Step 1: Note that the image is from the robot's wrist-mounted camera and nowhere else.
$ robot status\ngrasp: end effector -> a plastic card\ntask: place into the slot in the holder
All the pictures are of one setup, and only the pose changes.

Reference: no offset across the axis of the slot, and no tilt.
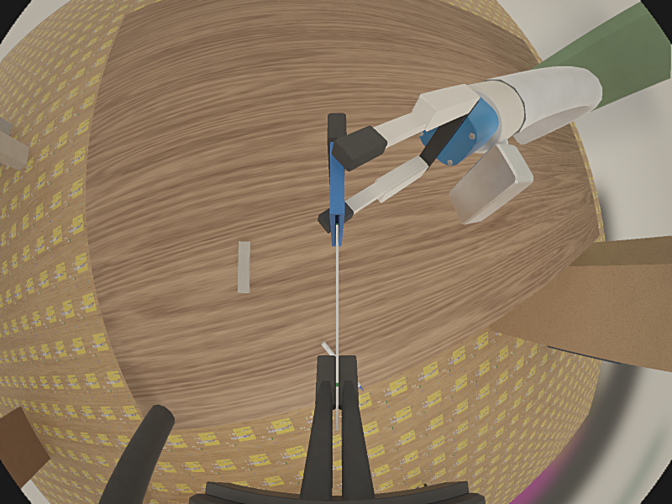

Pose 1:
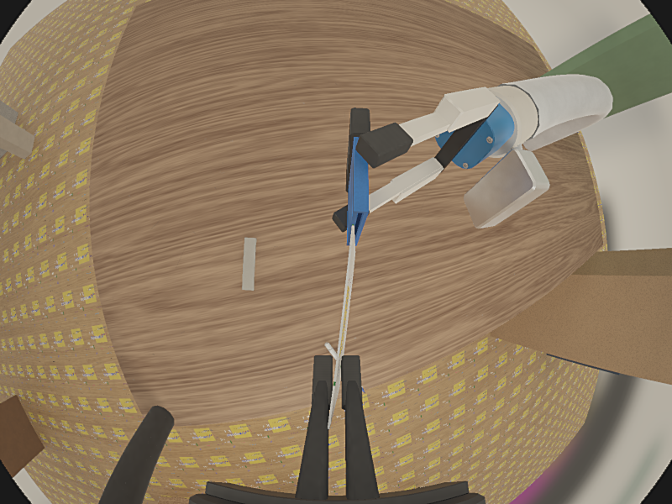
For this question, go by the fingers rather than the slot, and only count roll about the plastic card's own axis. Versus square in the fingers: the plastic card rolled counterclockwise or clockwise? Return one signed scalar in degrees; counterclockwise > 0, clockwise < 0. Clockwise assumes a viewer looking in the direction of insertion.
5.1

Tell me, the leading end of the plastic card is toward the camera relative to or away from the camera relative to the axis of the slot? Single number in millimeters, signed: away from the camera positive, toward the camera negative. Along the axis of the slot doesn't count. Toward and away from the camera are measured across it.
4.8

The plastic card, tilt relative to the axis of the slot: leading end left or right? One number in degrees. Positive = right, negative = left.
4.6

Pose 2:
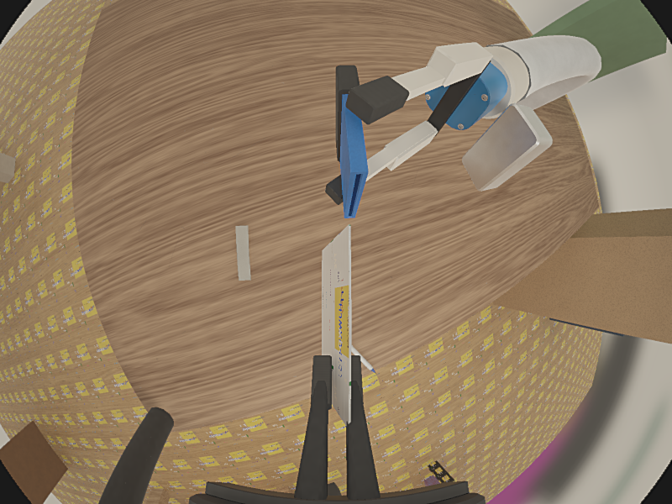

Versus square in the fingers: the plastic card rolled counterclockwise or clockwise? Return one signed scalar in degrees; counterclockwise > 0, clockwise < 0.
-14.6

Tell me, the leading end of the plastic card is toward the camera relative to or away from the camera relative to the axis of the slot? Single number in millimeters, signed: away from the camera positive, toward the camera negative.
19.9

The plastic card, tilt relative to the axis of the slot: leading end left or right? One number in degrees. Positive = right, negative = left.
3.5

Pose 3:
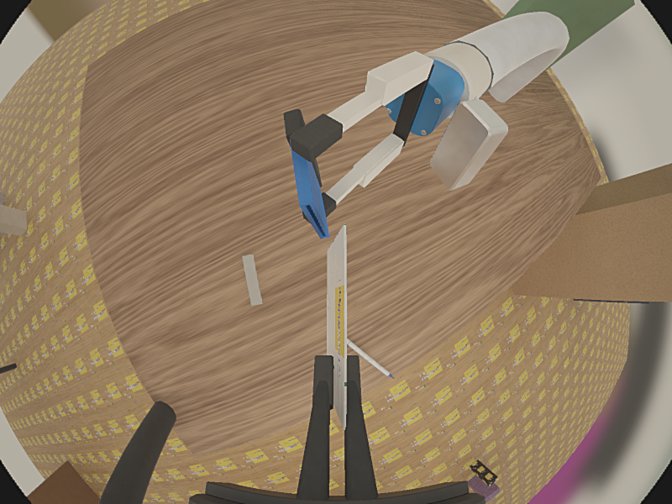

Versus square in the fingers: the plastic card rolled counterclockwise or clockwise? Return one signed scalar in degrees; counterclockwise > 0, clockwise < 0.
-9.2

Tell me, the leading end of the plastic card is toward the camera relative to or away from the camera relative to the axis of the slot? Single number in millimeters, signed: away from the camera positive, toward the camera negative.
-0.3

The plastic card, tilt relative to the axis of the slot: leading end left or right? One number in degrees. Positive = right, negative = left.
11.0

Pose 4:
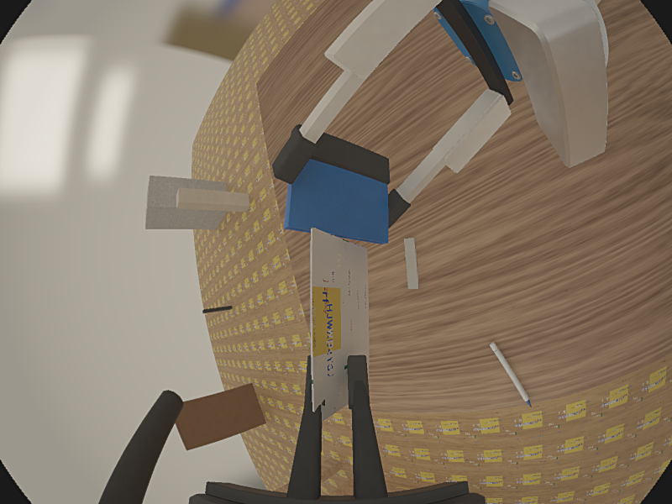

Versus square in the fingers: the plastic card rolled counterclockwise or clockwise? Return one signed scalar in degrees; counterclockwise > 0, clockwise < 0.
31.9

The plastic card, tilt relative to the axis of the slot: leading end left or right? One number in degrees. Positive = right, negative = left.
-2.6

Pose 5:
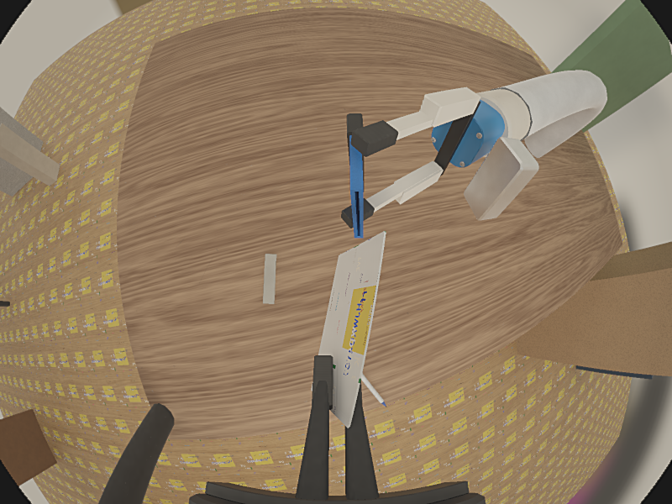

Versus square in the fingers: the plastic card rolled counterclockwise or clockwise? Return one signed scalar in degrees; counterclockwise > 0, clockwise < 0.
-21.7

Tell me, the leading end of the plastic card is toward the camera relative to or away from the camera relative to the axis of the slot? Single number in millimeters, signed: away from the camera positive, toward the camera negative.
0.0

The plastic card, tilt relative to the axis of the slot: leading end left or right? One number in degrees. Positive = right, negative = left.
9.9
